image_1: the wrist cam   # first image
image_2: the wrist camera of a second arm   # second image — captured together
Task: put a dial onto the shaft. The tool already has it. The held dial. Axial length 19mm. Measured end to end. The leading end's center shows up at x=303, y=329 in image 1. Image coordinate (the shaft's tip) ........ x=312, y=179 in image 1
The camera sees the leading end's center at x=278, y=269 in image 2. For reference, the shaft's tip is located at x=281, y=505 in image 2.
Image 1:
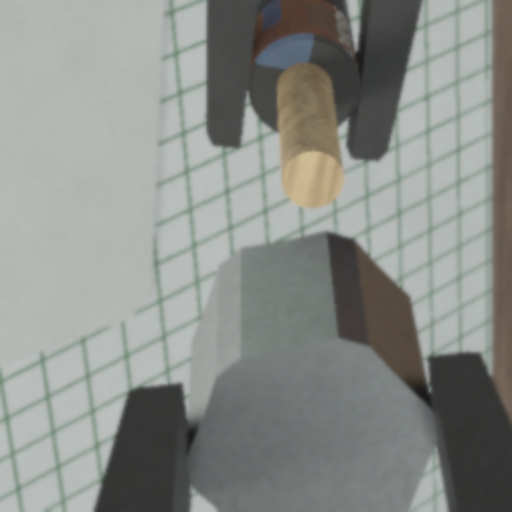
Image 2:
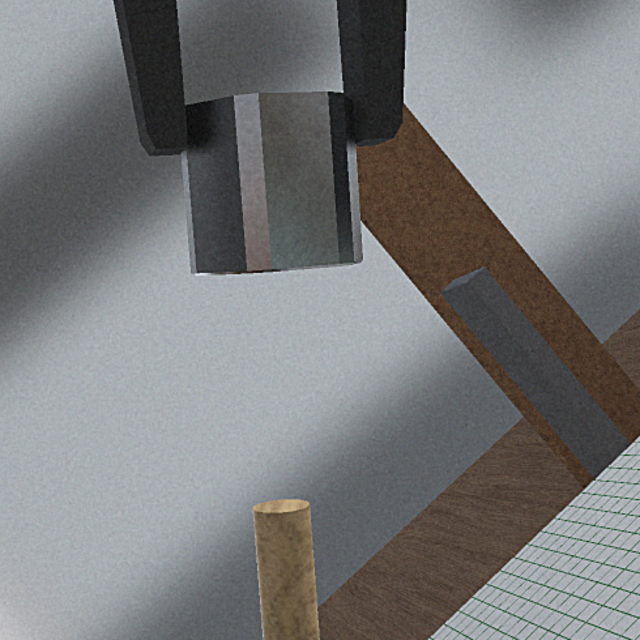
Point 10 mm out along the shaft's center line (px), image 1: x=316, y=223
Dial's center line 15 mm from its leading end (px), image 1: x=310, y=422
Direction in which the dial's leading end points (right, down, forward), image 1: [-0.05, -0.27, 0.96]
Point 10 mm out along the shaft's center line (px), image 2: x=274, y=422
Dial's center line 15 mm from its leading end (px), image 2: x=269, y=139
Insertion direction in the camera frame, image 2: [0.07, 0.99, 0.09]
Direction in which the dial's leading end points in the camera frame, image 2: [0.07, 0.99, 0.12]
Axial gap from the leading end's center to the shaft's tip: 27.9 mm
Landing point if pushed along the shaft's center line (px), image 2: x=296, y=501
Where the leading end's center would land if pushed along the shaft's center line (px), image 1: x=294, y=191
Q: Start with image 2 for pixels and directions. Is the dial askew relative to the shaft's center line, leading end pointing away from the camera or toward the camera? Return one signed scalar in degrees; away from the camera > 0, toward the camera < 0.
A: 1
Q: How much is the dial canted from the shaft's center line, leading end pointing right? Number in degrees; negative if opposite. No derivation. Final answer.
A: 0
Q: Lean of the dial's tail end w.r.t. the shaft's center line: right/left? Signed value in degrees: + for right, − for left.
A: 0
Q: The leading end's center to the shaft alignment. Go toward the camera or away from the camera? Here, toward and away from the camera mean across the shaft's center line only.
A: Toward
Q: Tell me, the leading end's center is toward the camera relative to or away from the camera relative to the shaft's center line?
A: Away
